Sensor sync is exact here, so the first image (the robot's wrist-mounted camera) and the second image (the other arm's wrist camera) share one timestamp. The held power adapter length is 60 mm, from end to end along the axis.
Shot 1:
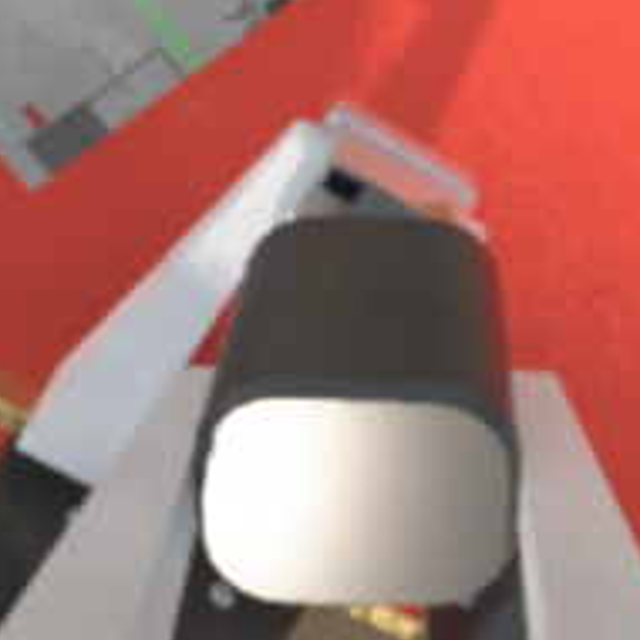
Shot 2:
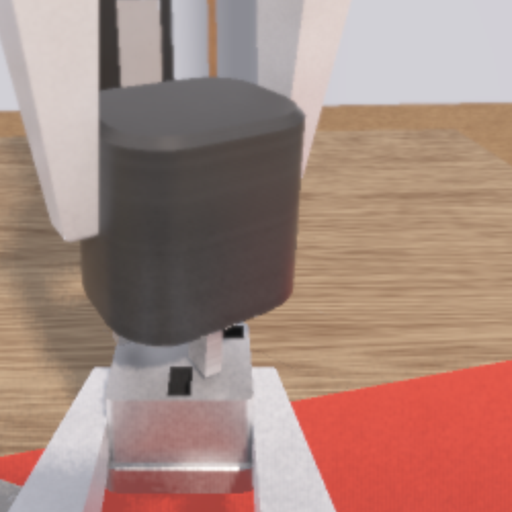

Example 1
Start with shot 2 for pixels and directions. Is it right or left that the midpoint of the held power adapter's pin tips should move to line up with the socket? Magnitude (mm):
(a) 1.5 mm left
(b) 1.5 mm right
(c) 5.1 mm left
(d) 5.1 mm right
a
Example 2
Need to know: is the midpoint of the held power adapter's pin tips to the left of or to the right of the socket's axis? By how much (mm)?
Right, 1.5 mm
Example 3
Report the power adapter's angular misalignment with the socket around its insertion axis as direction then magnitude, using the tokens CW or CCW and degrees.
CCW 32
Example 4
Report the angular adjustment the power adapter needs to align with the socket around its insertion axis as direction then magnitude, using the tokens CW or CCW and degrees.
CW 32
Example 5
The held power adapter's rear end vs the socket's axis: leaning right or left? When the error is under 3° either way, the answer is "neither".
neither
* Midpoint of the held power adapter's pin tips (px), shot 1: x=376, y=252
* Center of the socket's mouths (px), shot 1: x=365, y=252
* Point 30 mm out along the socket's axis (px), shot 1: x=352, y=353
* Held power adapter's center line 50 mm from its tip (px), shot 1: x=360, y=451
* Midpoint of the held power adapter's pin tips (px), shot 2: x=188, y=346
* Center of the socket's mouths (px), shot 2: x=182, y=357
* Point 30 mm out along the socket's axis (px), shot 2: x=179, y=243
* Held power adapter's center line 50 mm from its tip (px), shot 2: x=189, y=147
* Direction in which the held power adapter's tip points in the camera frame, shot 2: [-0.02, 0.95, 0.32]
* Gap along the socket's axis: 1.7 mm
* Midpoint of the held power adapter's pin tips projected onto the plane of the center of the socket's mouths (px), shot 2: x=188, y=352
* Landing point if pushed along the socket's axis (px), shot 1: x=376, y=248
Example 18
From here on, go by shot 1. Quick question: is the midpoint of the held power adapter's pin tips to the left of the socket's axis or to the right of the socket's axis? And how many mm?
Right, 2.1 mm
